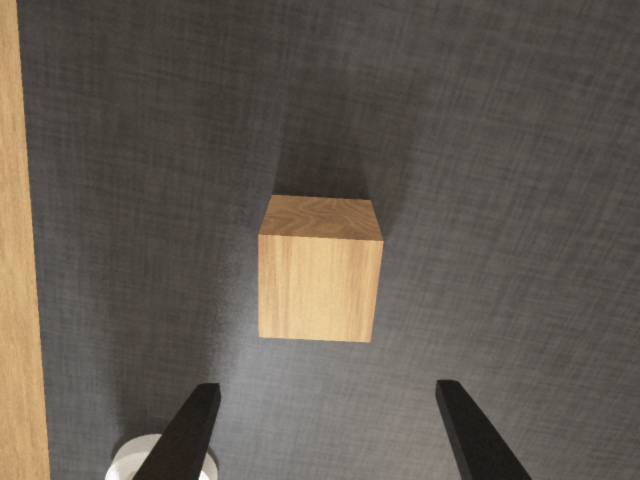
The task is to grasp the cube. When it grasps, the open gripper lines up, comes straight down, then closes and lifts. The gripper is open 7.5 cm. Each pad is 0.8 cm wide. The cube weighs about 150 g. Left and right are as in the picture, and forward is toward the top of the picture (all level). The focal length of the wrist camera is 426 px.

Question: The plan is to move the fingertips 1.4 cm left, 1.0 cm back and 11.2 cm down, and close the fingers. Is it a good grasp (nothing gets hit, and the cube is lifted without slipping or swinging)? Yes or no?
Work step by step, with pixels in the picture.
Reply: Open fingertips: (240, 264) and (365, 262)
Their height above the table: 3.0 cm
Way in: a finger hits the cube at (371, 284).
Answer: No
